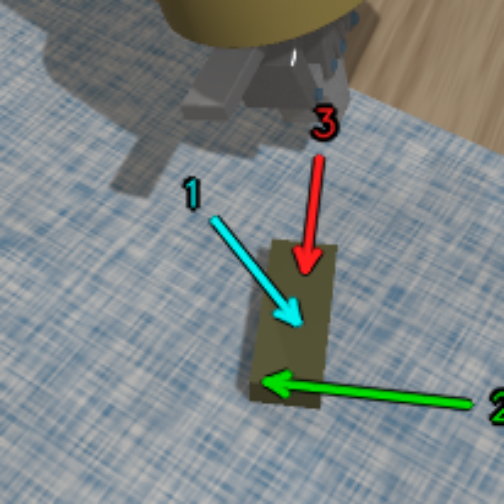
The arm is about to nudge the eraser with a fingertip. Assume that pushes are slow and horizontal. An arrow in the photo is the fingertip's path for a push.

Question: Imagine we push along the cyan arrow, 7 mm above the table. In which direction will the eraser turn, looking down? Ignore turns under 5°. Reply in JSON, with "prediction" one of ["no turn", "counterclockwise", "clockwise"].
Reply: {"prediction": "clockwise"}
